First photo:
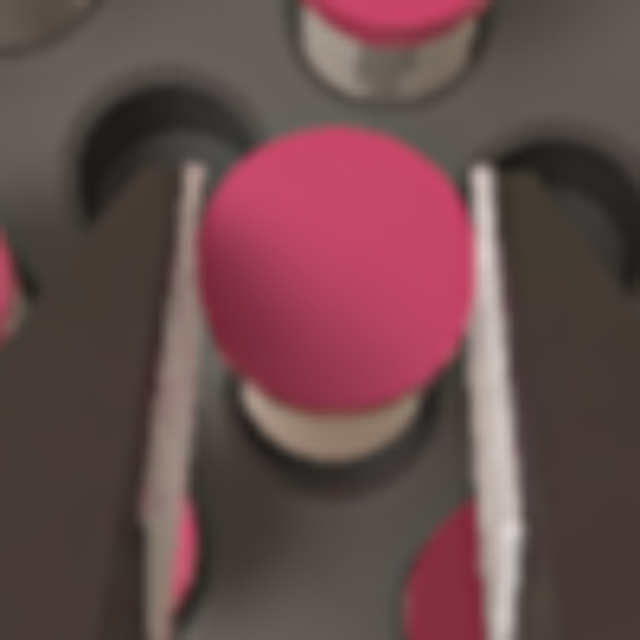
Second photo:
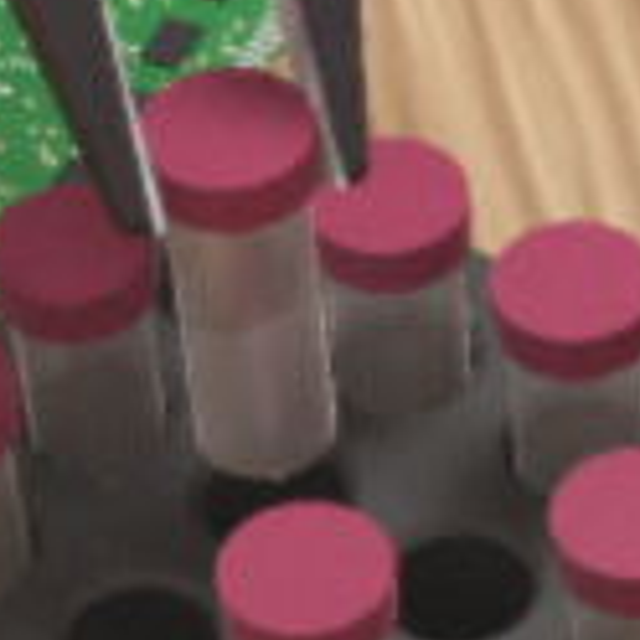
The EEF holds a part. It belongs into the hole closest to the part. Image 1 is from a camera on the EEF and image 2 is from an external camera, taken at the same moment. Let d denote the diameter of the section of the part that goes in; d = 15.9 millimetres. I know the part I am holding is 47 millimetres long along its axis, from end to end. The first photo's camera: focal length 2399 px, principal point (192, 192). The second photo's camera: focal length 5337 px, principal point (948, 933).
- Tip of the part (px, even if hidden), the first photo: (332, 367)
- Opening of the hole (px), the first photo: (332, 390)
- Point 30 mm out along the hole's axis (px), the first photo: (333, 339)
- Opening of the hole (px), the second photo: (273, 492)
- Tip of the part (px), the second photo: (266, 432)
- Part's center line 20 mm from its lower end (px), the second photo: (250, 307)
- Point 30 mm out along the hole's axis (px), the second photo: (250, 308)
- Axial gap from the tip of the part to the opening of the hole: 10.7 mm
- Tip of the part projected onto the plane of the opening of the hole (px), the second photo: (275, 496)
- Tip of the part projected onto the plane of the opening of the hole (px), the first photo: (332, 384)
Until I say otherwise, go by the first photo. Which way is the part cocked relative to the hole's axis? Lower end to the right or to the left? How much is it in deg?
0°
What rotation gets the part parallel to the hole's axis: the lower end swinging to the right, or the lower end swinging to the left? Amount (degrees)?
0°
